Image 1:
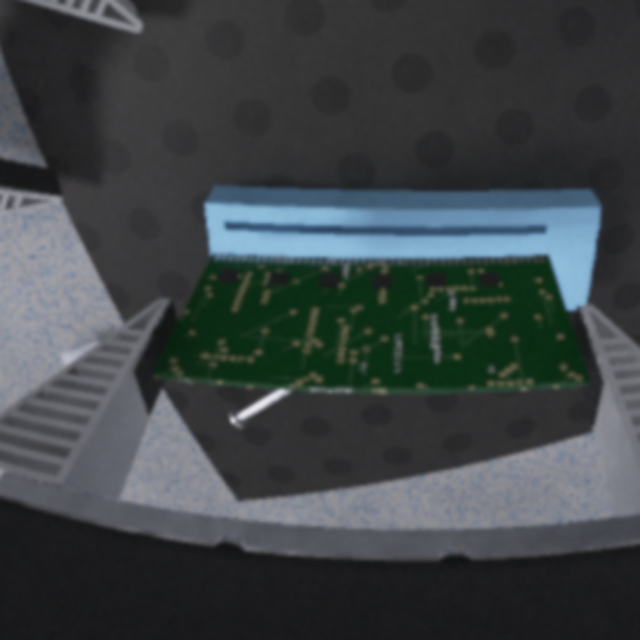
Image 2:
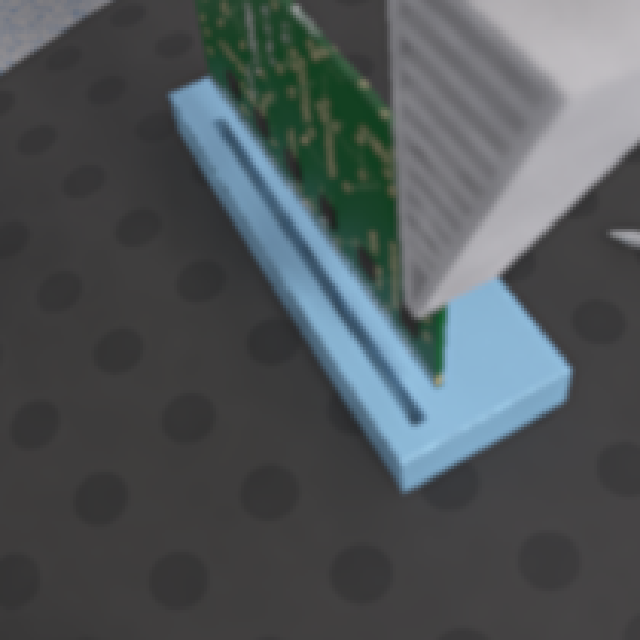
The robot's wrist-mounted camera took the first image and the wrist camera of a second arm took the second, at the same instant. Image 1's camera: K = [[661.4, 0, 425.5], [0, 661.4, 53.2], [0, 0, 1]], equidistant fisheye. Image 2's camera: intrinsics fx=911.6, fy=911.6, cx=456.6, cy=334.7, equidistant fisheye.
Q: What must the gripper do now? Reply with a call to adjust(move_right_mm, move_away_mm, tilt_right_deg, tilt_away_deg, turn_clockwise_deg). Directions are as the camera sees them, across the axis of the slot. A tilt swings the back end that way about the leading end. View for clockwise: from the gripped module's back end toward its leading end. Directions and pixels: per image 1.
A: adjust(1.6, -2.4, 2, -1, 2)
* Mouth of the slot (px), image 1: (385, 231)
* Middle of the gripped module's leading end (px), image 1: (378, 259)
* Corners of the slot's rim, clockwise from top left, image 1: (227, 221), (544, 225), (543, 234), (227, 230)
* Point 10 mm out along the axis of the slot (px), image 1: (384, 247)
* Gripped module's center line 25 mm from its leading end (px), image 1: (373, 312)
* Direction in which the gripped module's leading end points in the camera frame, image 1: [-0.01, -0.25, 0.97]
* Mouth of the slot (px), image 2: (303, 249)
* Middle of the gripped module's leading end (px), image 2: (309, 211)
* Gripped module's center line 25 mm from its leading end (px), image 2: (297, 123)
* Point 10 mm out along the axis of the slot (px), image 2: (296, 219)
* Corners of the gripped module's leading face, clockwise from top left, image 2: (214, 87), (220, 84), (435, 375), (428, 379)
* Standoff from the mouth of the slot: 12.7 mm
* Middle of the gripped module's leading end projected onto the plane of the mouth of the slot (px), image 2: (316, 250)
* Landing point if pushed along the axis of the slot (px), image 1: (379, 237)

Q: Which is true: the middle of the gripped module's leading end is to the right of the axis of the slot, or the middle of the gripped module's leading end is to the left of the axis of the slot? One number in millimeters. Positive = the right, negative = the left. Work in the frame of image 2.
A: 2.7

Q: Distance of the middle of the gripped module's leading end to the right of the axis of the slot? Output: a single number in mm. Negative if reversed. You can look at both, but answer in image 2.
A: 2.7
